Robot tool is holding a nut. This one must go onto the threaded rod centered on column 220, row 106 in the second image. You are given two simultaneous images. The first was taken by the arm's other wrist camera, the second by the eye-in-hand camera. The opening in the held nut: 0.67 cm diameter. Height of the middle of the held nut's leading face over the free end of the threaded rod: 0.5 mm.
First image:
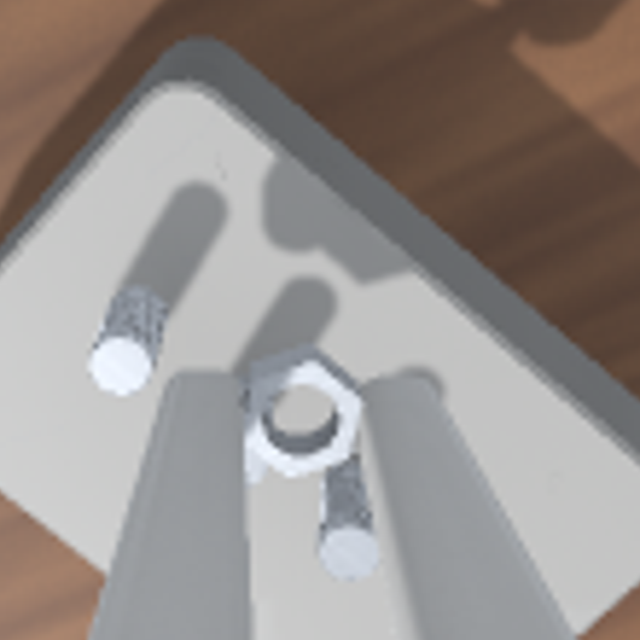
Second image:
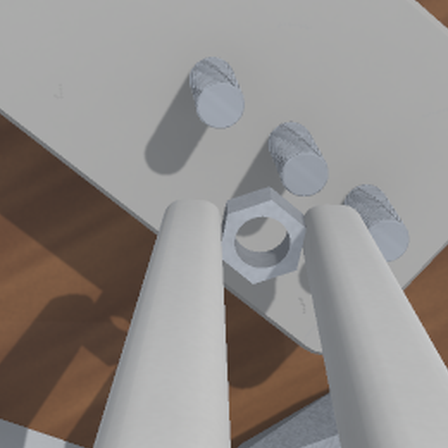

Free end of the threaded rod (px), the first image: [349, 553]
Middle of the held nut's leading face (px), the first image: [298, 399]
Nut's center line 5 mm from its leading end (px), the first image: [301, 420]
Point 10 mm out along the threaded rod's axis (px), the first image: [350, 606]
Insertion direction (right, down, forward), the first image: [0.11, -0.35, 0.93]
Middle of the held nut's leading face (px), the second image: [260, 227]
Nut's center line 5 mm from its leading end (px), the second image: [262, 242]
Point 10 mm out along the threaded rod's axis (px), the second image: [228, 128]
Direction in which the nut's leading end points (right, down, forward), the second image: [0.04, -0.34, 0.94]
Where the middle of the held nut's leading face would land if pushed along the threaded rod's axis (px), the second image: [259, 225]
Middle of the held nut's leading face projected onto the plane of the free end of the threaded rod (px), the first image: [298, 397]
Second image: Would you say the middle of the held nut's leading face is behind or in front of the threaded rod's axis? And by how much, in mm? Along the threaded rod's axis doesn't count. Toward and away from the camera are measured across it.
Behind, 16.2 mm
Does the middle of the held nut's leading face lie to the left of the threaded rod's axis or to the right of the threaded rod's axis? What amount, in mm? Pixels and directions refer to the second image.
Right, 0.1 mm
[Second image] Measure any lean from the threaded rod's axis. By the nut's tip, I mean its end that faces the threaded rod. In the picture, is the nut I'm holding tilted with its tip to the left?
No
